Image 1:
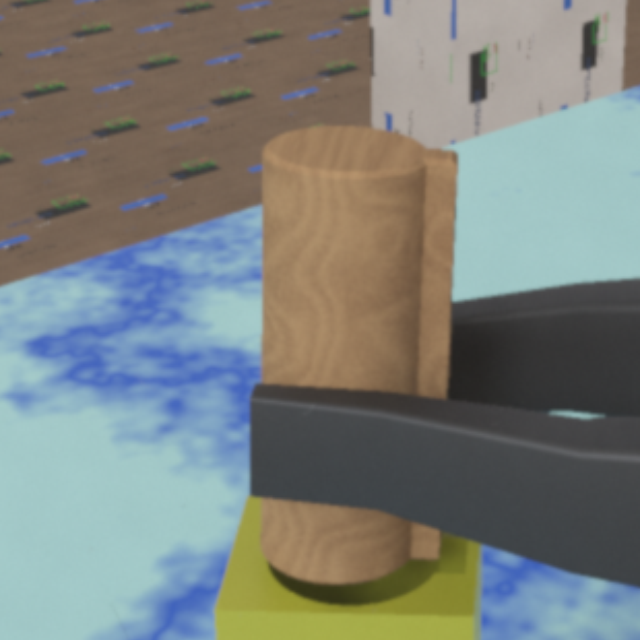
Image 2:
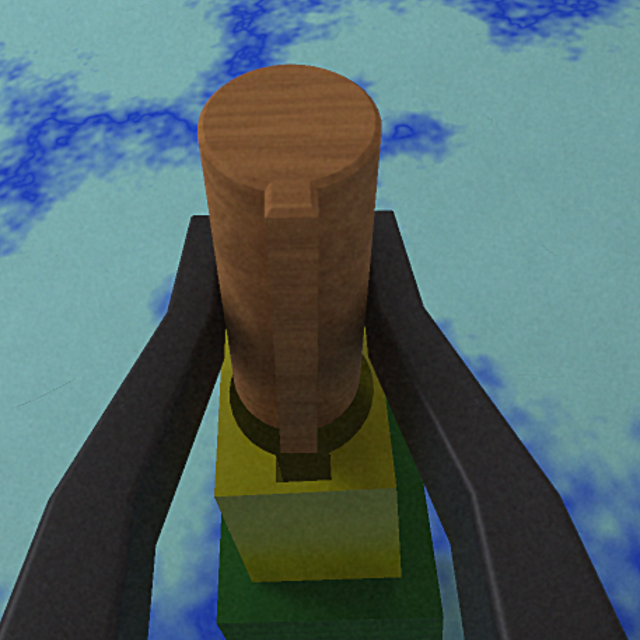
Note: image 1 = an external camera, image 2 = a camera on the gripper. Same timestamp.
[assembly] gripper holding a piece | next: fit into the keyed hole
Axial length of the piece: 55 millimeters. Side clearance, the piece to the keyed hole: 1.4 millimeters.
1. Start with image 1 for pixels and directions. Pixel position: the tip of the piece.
(338, 547)
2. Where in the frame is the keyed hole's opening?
(355, 553)
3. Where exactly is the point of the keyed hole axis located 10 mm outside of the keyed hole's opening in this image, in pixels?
(353, 489)
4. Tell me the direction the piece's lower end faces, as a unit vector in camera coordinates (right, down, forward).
[-0.07, 0.93, 0.35]
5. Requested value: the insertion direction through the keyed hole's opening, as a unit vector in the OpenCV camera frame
[-0.04, 0.90, 0.44]
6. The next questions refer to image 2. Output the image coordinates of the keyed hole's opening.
(300, 387)
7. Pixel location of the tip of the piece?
(296, 371)
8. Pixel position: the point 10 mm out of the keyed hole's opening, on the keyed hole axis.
(293, 352)
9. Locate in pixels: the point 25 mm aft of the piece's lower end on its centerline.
(293, 279)
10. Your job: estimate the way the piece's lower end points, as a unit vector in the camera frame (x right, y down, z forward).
[0.05, 0.72, 0.70]
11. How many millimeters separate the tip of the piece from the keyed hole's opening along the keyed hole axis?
1 mm
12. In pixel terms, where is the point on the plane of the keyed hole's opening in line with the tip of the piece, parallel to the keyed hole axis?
(297, 374)
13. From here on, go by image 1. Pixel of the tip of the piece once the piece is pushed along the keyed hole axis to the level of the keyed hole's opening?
(338, 554)
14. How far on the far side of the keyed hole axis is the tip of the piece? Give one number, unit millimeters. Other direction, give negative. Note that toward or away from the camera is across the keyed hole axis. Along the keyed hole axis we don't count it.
0
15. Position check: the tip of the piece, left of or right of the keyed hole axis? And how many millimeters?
2 mm left
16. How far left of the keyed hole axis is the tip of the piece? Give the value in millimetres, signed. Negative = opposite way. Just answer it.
2
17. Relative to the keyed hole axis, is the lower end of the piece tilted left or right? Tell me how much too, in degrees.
2° left
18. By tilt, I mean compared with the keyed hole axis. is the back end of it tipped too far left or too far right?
right
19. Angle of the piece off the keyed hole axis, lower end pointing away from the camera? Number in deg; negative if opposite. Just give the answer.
-5
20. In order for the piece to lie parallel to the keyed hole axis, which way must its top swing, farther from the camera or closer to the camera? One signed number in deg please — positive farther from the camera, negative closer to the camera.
-5
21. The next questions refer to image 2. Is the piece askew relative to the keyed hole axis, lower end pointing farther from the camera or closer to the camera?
Farther
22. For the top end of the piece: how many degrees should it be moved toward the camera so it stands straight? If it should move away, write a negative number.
-3°
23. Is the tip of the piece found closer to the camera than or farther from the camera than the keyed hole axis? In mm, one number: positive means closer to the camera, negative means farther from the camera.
-2
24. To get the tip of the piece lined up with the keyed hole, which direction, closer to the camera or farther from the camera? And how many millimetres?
2 mm closer
